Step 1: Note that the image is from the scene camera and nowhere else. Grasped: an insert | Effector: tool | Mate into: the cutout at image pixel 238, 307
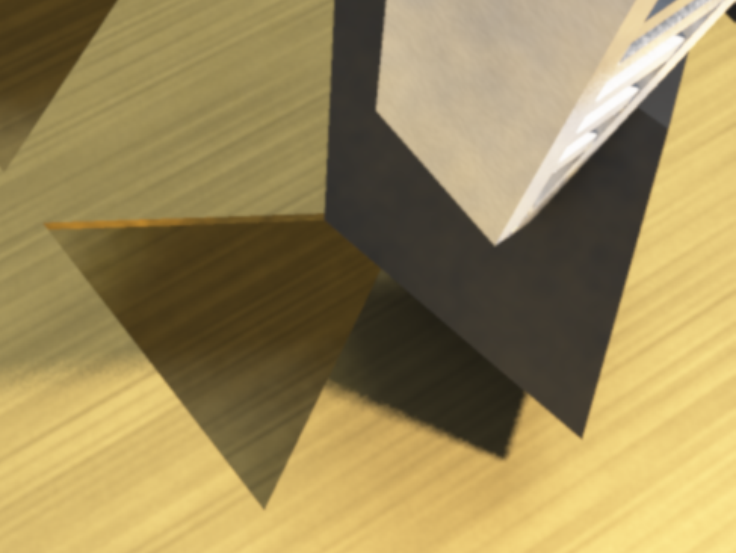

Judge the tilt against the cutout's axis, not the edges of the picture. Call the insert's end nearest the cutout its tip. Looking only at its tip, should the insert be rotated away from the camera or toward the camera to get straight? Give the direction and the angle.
Away from the camera, 1.8°
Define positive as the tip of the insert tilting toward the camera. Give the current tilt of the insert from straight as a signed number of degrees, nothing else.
1.8
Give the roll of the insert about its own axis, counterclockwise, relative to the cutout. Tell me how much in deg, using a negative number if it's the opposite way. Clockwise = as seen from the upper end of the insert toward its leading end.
5.0
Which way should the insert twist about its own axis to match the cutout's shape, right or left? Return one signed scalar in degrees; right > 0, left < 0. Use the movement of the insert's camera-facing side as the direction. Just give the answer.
-5.0
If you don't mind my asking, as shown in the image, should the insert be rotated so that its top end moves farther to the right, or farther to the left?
Its top end should move 6.9° farther to the right.
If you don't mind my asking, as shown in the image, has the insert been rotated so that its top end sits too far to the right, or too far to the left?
Its top end sits 6.9° too far to the left.
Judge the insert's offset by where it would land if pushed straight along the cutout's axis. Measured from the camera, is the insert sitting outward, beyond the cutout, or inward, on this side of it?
Outward
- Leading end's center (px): (518, 269)
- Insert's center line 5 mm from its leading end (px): (523, 242)
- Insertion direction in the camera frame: [-0.05, 0.56, 0.83]
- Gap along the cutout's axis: 8.1 mm
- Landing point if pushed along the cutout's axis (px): (502, 306)
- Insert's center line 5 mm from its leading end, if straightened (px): (528, 245)
